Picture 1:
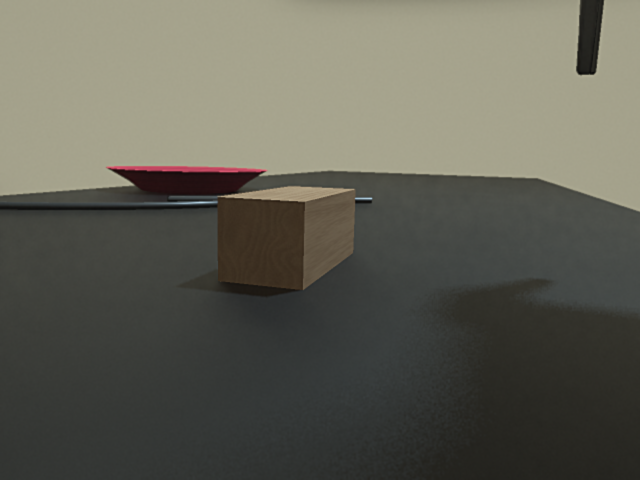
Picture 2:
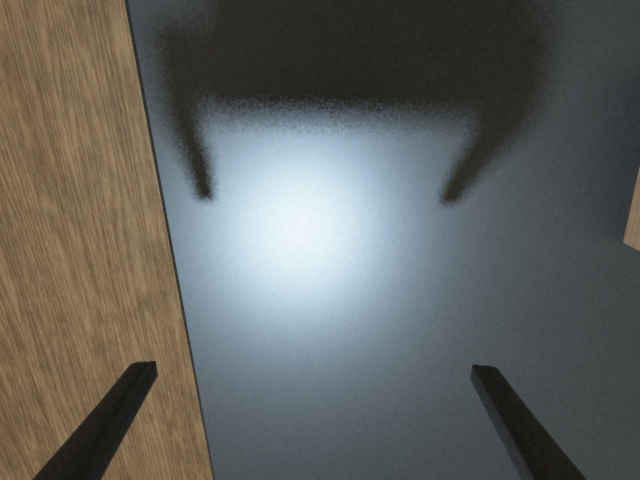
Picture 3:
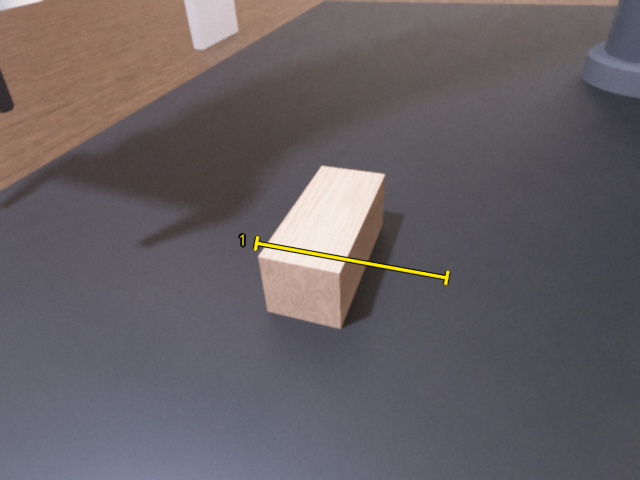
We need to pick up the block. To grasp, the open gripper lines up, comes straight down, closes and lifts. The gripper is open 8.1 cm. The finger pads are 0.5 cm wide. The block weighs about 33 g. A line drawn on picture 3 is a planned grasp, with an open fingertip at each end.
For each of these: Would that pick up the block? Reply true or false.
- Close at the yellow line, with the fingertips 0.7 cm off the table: true
